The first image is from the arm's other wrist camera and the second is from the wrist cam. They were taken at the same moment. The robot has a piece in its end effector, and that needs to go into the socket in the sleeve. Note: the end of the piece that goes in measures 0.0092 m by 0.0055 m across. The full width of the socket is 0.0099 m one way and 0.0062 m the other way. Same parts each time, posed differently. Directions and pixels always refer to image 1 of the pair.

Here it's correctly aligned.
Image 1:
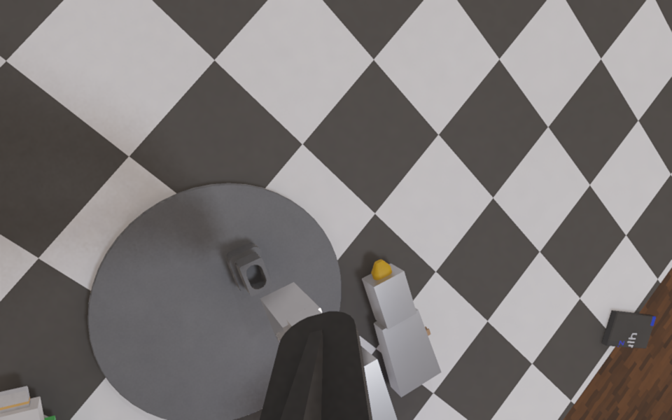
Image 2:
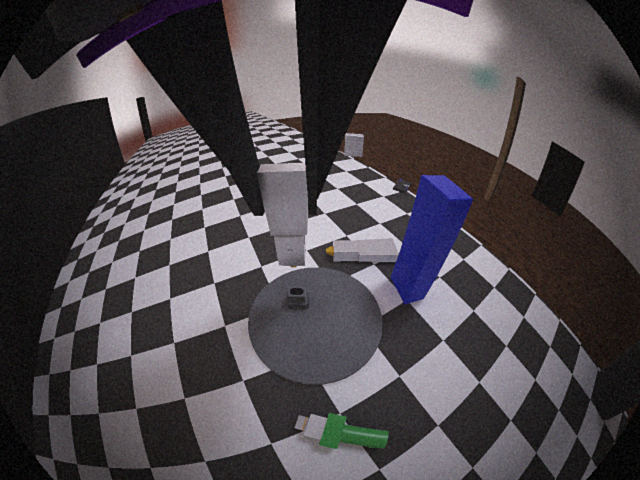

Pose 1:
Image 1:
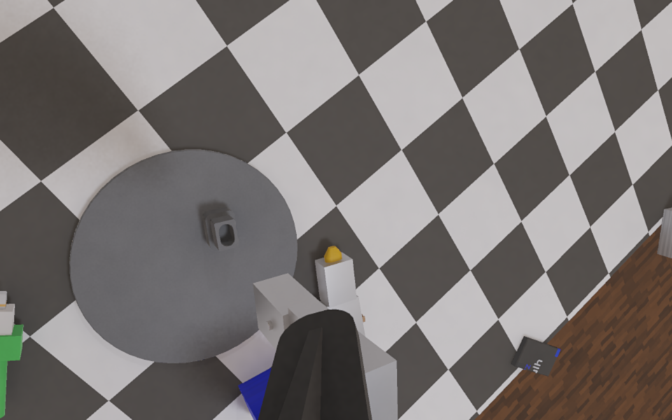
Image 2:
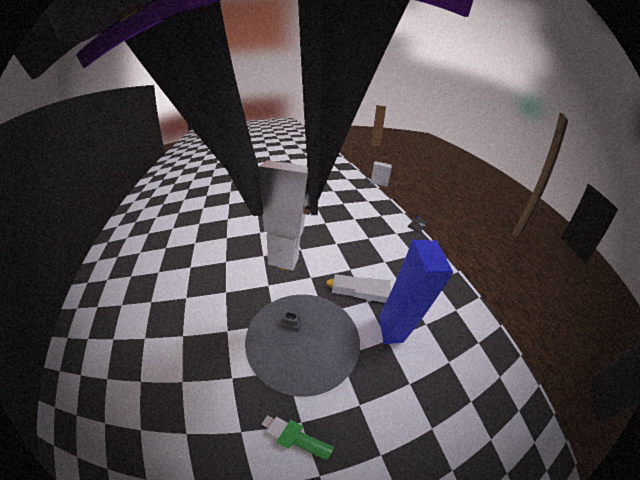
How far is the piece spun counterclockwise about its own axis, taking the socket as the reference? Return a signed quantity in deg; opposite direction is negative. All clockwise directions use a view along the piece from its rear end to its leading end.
-1

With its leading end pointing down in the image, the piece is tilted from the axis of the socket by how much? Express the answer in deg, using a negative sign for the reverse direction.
-3

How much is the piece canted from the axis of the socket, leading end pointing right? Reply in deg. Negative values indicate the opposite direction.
-3

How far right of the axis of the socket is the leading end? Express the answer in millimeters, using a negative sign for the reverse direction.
-4.2

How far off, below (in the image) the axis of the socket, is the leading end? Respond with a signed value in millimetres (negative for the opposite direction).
+0.4
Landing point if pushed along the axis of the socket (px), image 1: x=217, y=237

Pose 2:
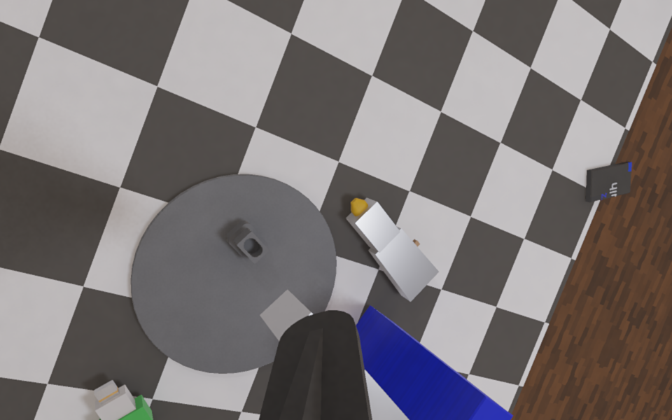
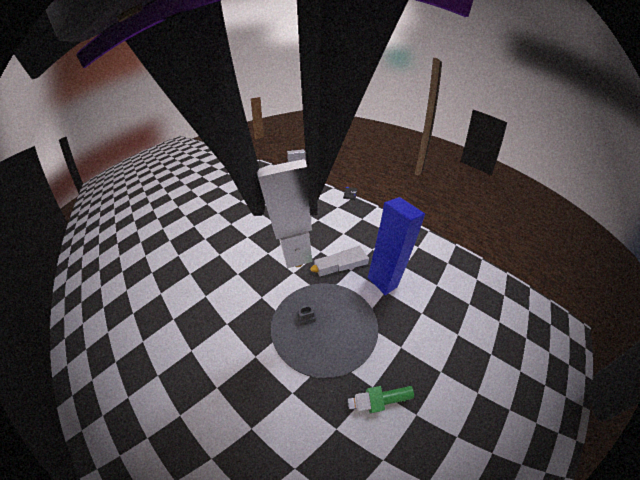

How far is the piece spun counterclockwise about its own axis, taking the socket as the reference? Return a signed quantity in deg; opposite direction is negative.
-2

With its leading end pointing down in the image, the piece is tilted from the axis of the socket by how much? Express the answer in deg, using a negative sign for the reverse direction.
+3

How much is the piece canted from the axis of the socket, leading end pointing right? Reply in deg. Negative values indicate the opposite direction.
+1

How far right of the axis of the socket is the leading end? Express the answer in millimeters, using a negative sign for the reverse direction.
-8.6

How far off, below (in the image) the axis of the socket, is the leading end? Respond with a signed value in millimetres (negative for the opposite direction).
+1.8
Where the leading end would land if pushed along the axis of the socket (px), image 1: x=234, y=253
